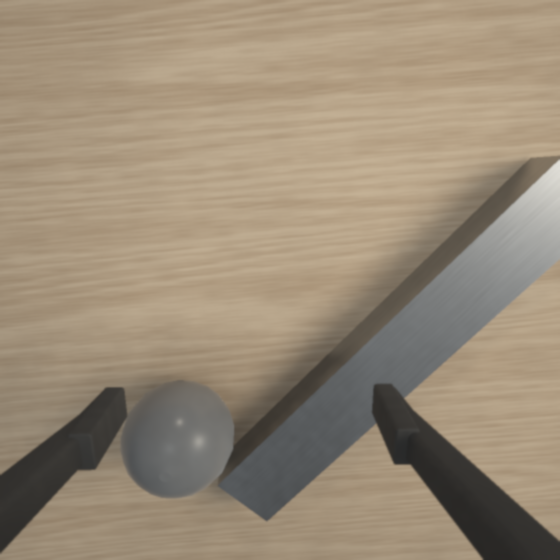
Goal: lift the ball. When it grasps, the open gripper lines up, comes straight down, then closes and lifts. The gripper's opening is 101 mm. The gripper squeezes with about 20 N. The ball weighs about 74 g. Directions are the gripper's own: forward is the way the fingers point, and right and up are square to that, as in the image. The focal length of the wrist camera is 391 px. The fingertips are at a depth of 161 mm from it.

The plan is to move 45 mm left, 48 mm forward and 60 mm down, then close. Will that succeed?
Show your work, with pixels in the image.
Open fingertips: (86, 450) and (265, 447)
Their height above the table: 33 mm
Way in: clear.
The fingers overlap it by 29 mm from their tips.
Width at the pads: 61 mm
Once gripped, the pads press on it about 10° from head-on.
Weight: about 74 g
Center of mass: (179, 436), 6 mm horizontally from the middle of where it's gripped
The pads can hold that.
Answer: Yes
